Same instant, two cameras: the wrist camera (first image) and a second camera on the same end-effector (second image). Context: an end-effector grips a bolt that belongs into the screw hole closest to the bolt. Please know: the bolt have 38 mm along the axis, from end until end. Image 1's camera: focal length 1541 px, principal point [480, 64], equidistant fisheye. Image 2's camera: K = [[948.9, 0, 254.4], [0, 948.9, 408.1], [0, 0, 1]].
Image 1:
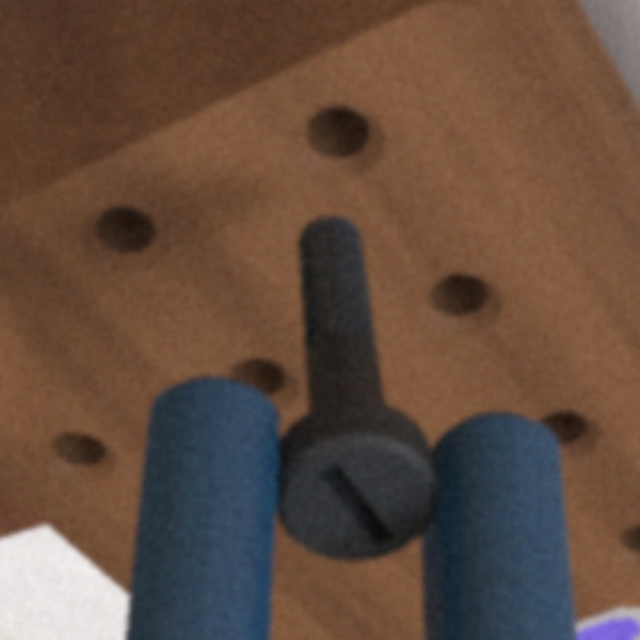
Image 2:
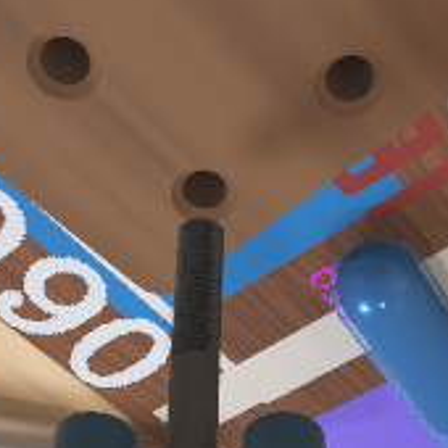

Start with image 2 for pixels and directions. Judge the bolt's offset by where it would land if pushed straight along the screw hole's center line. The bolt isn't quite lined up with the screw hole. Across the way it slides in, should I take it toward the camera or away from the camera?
away
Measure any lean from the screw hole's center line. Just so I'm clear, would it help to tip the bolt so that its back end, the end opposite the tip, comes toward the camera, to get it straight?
Yes
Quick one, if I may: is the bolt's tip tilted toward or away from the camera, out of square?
Toward
